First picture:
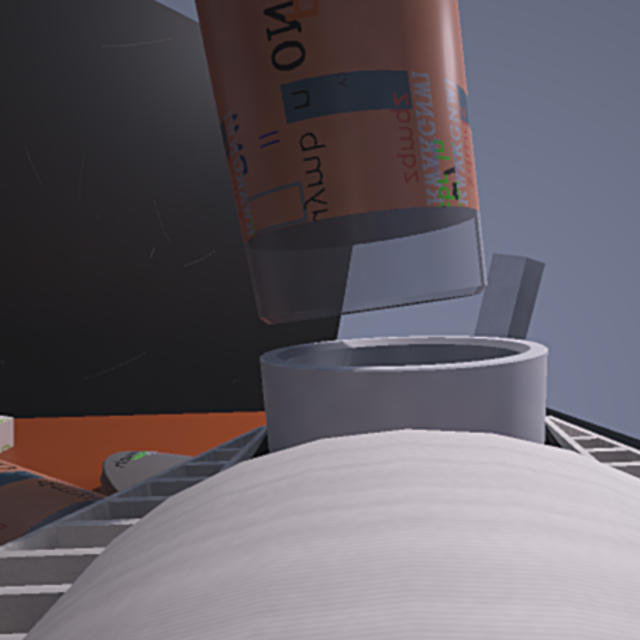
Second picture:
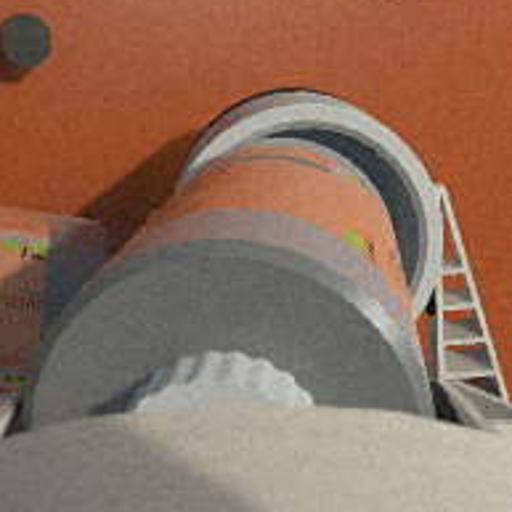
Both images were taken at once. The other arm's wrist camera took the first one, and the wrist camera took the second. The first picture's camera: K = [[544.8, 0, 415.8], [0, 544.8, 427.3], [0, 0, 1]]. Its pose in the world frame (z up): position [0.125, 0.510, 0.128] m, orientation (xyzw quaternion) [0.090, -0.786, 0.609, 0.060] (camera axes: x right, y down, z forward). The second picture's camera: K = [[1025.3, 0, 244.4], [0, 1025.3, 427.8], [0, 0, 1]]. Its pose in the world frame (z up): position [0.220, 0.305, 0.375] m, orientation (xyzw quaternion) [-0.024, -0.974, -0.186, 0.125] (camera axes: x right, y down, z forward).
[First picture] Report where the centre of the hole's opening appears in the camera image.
(404, 348)

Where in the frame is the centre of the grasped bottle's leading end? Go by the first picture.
(375, 308)

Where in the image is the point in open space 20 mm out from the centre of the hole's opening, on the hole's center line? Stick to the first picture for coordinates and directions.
(401, 271)

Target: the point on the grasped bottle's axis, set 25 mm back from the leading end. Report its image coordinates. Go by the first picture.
(360, 210)

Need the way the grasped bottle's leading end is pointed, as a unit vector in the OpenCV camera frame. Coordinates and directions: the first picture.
[0.14, 0.96, 0.23]

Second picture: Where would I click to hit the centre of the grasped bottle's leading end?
(279, 255)

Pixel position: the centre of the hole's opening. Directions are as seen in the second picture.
(304, 248)

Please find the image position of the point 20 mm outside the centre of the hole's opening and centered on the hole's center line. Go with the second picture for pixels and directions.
(310, 265)

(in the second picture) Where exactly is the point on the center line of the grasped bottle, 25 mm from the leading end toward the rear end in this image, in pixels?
(272, 277)

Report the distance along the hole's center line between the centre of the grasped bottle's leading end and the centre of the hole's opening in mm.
10.7 mm

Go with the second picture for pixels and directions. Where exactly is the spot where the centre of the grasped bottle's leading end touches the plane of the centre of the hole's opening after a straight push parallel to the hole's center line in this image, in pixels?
(277, 246)

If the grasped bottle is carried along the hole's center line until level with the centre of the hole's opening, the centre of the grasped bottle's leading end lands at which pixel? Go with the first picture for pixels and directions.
(376, 349)

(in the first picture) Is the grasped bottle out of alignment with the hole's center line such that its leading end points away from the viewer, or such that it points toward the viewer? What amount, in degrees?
1 deg toward

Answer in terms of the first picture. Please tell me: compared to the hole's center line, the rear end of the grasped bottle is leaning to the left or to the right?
left

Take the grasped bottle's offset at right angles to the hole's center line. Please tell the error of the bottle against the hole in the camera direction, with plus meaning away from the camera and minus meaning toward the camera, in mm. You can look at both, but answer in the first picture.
+1.6 mm

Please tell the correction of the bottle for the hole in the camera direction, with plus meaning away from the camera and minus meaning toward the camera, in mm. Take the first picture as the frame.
-1.6 mm
